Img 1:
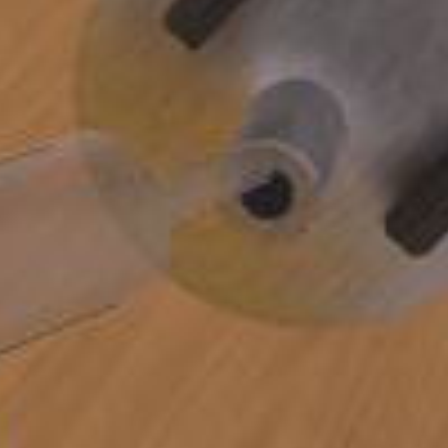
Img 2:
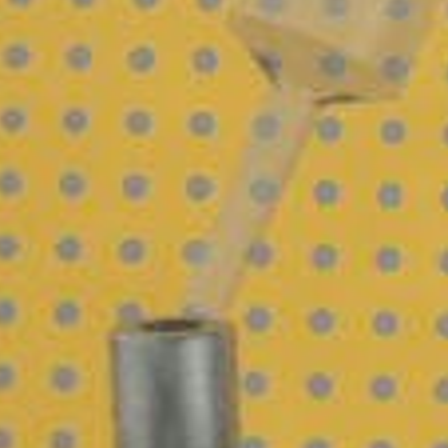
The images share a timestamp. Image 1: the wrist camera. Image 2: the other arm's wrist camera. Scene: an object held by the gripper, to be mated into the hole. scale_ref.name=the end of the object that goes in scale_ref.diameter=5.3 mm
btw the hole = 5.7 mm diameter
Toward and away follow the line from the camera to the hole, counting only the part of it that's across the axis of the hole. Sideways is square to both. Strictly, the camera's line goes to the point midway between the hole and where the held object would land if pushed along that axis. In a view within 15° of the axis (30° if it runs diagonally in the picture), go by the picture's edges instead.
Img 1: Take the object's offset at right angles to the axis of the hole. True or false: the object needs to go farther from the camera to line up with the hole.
True

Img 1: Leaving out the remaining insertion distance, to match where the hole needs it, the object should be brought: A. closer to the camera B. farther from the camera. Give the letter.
B

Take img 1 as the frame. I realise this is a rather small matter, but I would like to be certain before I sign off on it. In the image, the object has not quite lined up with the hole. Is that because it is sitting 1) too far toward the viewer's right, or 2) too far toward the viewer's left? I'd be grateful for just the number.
2

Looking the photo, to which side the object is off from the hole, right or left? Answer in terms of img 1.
Left

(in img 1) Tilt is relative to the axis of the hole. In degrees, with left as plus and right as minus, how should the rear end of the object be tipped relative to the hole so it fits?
-27°

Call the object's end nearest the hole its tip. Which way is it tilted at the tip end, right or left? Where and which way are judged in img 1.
right

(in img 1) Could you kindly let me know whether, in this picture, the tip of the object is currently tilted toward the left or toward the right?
The tip is tilted toward the right.
